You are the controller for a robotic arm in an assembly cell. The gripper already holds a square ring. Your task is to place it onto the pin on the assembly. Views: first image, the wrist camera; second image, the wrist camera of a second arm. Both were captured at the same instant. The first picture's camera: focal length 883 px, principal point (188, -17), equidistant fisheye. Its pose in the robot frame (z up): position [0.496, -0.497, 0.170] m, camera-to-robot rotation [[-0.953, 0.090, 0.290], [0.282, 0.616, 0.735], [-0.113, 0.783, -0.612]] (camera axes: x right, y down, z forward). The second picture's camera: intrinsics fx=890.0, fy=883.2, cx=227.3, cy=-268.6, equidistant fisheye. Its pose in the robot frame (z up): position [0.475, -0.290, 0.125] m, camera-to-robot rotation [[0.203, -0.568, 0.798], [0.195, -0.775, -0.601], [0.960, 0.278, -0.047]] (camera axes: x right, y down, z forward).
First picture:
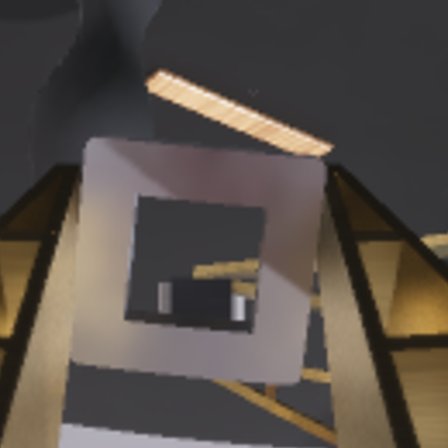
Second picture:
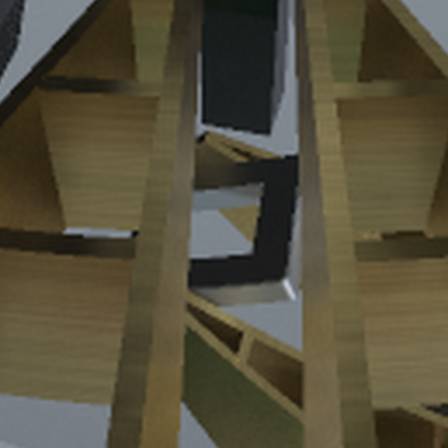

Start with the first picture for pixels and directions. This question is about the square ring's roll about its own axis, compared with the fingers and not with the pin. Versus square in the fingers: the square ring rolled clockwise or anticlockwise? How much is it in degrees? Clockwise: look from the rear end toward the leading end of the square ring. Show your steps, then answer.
Across its leading end, its midline runs from (82, 243) to (309, 266)
Square in the fingers, that would run from (81, 254) to (310, 255)
So it's rolled about 6° clockwise
So: clockwise, 6°
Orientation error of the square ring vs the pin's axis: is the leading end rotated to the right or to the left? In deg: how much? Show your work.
Leading end at (195, 256)
10 mm back along its center line: (193, 279)
If it were straight, that would be at (195, 244)
The difference has a component of 2.2 px to the left
At about 10.28 px/mm, that's 2.2 / 10.28 = 0.2 mm
Its rear end leans asin(0.2 / 10) = 1° that way, so its leading end points to the right
So: right, 1°
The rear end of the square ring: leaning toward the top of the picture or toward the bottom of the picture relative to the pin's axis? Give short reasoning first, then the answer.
Leading end at (195, 256)
10 mm back along its center line: (193, 279)
If it were straight, that would be at (195, 244)
The difference has a component of 34.5 px toward the bottom of the picture
At about 10.05 px/mm, that's 34.5 / 10.05 = 3.4 mm
Its rear end leans asin(3.4 / 10) = 20° that way, so its leading end points toward the top of the picture
So: down
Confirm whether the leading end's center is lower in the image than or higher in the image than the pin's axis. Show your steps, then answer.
Leading end at (195, 256), pin at (201, 307)
Gap along the axis ≈ 24.6 mm
Pushed straight on, it lands at (196, 277)
Its miss has a component of 29.8 px toward the top of the picture
Scale that way ≈ 7.25 px/mm
Offset = 29.8 / 7.25 = 4.1 mm
So: higher
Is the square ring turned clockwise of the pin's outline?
Yes.
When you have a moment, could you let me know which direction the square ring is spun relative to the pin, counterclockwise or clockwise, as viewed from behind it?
Clockwise
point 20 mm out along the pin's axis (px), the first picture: (201, 296)
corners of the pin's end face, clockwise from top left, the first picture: (170, 277), (232, 277), (232, 338), (169, 338)
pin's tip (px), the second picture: (243, 108)
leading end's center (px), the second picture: (211, 222)
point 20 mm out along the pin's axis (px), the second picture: (239, 211)
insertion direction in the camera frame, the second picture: [0.02, -0.95, -0.32]
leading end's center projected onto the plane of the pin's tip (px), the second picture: (212, 98)
